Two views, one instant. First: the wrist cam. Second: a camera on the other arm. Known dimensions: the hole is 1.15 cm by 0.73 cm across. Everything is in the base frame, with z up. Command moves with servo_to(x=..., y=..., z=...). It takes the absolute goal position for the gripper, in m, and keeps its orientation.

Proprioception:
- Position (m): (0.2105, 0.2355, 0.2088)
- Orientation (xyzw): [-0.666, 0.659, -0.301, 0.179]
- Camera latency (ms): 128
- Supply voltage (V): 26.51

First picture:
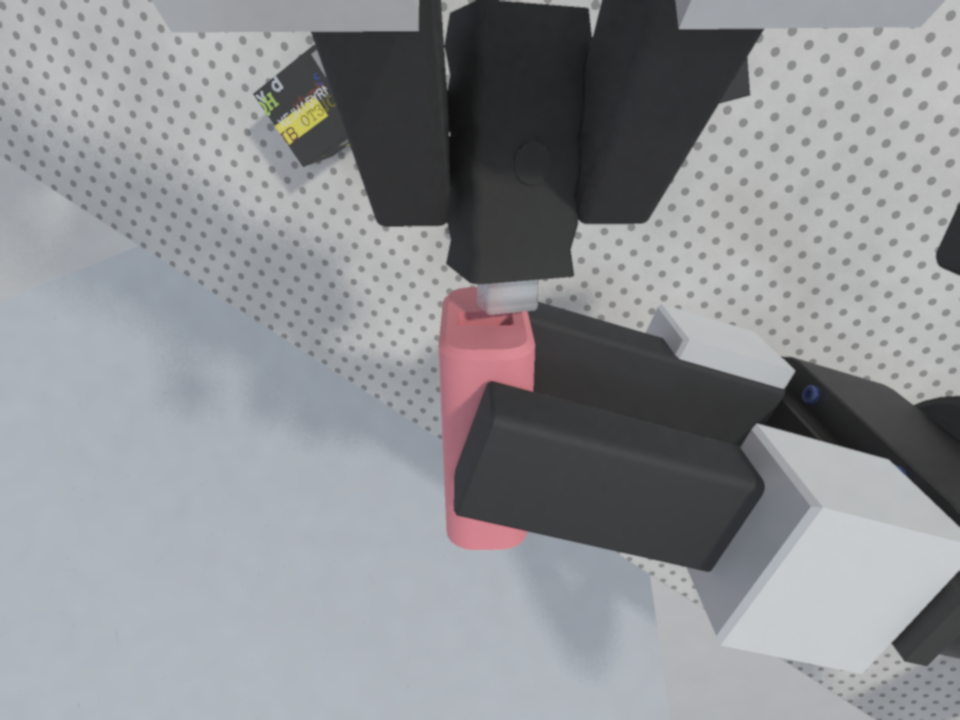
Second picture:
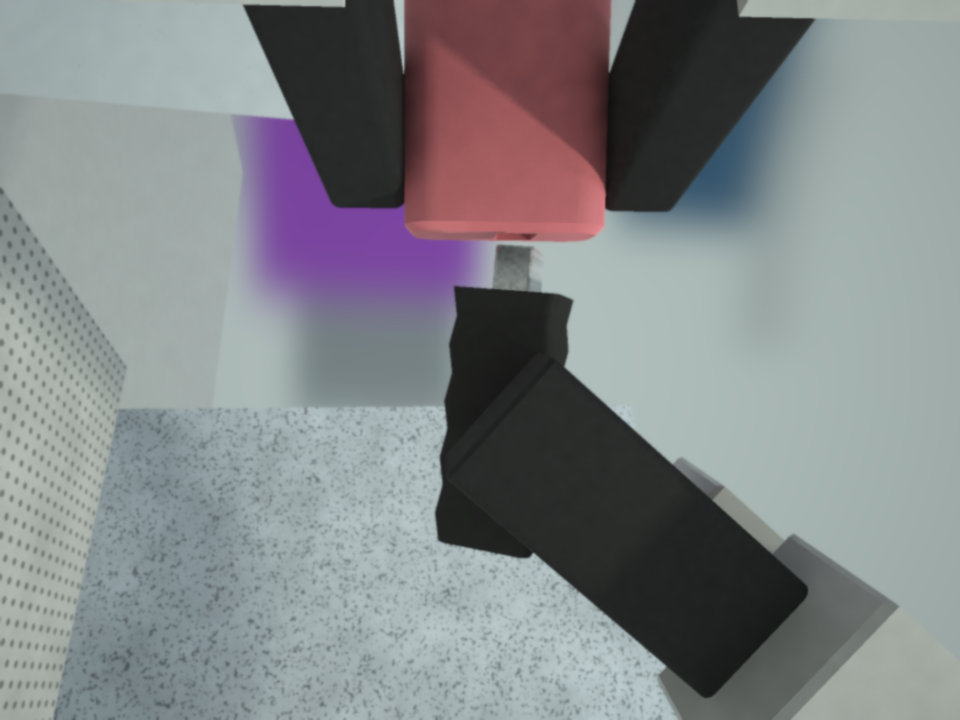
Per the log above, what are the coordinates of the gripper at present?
(0.2105, 0.2355, 0.2088)
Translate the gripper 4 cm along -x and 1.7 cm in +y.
servo_to(x=0.1705, y=0.2525, z=0.2088)
